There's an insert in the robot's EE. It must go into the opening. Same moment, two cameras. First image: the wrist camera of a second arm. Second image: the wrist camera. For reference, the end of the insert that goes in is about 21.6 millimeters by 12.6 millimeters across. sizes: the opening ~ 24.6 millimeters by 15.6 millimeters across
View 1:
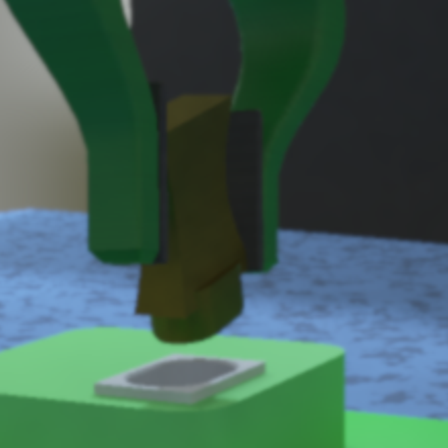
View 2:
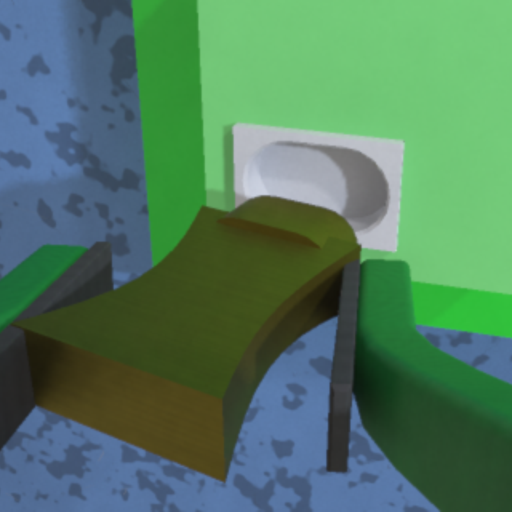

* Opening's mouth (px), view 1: (182, 372)
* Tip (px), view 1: (199, 322)
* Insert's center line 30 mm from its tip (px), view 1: (178, 161)
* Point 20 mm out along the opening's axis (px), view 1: (179, 263)
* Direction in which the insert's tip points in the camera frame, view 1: [0.11, 0.92, 0.37]
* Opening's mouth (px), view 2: (315, 189)
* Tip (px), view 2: (299, 235)
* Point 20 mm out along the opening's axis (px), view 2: (275, 248)
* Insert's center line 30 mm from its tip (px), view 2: (169, 350)
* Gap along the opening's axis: 9.3 mm
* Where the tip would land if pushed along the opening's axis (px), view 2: (315, 210)
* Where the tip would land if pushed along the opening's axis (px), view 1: (200, 373)
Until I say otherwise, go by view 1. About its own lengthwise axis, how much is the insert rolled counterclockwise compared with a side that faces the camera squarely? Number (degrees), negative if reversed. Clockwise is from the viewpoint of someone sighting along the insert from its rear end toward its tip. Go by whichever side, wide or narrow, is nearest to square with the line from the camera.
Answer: -31
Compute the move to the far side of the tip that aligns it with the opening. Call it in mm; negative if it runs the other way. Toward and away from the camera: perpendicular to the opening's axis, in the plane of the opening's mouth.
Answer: 1.8
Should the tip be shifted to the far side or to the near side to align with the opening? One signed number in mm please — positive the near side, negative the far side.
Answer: -1.8
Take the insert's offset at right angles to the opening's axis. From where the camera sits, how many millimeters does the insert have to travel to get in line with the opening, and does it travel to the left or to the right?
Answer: 3.4 mm, to the left
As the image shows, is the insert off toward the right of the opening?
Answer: Yes
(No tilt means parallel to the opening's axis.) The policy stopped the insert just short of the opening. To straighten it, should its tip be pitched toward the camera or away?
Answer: Its tip should be pitched toward the camera.
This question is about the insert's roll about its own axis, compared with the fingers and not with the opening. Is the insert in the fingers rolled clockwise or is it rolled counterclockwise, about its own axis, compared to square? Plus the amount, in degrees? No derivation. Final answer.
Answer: 0°
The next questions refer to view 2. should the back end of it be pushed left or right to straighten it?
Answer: right
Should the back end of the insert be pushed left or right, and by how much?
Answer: Right, 12°
